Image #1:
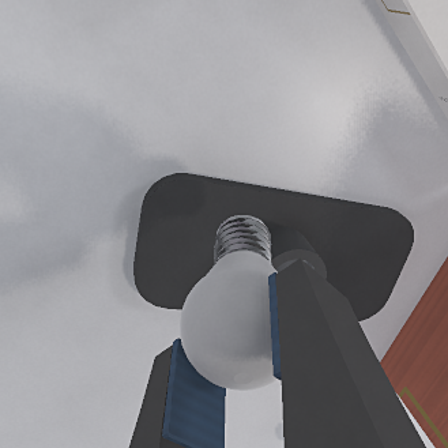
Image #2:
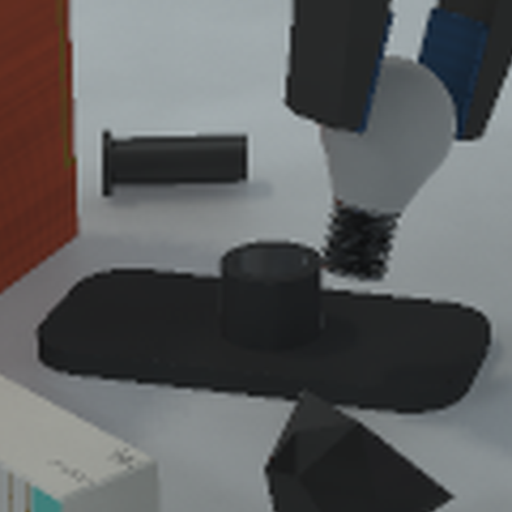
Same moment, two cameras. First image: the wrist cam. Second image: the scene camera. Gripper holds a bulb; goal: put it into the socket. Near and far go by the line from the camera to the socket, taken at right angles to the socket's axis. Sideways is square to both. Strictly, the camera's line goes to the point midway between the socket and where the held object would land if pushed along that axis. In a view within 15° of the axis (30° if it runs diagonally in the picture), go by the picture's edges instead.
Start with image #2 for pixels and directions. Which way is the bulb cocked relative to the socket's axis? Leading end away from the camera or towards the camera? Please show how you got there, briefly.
If it were straight, the bulb would be seen about 66° from end-on
It's seen about 79° from end-on
Its rear end leans 79 - 66 = 13° away from the camera, so its leading end points towards the camera
Final answer: towards
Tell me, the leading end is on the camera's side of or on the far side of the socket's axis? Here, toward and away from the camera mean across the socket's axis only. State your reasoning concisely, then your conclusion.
Image #2: leading end at (350, 272), socket at (271, 261)
Image #1: leading end at (243, 236), socket at (293, 281)
Let g be the gap along the axis, d the offset away from image #2's camera, and s the offset to the right in image #2
s ≈ 13.5 mm
In image #2 it looks -2.1 mm out along the axis: 0.91 g + 0.41 d - 0.01 s = -2.1
In image #1 it looks -3.9 mm across the axis (right is positive): -0.47 d - 0.88 s = -3.9
Solving: g = 5.5 mm, d = -17.0 mm
Final answer: camera's side
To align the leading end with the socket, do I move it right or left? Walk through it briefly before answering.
Leading end at (350, 272), socket at (271, 261)
Gap along the axis ≈ 5.4 mm
Pushed straight in, it lands at (350, 301)
Its miss has a component of 78.9 px right
Scale that way ≈ 5.87 px/mm
Offset = 78.9 / 5.87 = 13.4 mm
Final answer: left
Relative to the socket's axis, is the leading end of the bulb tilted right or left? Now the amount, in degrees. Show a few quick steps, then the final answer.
Leading end at (350, 272)
30 mm back along its center line: (393, 100)
If it were straight, that would be at (350, 105)
The difference has a component of 43.2 px right
At about 6.06 px/mm, that's 43.2 / 6.06 = 7.1 mm
Its rear end leans asin(7.1 / 30) = 14° that way, so its leading end points left
Final answer: 14° left
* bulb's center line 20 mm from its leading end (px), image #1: (243, 303)
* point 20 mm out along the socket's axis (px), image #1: (322, 327)
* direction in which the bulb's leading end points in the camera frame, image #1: [-0.01, -0.75, 0.66]
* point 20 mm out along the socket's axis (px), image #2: (270, 154)
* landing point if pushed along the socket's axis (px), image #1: (237, 225)
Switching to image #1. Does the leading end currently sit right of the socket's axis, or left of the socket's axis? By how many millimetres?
4.5 mm left
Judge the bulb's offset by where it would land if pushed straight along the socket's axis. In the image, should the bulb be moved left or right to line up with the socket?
Right
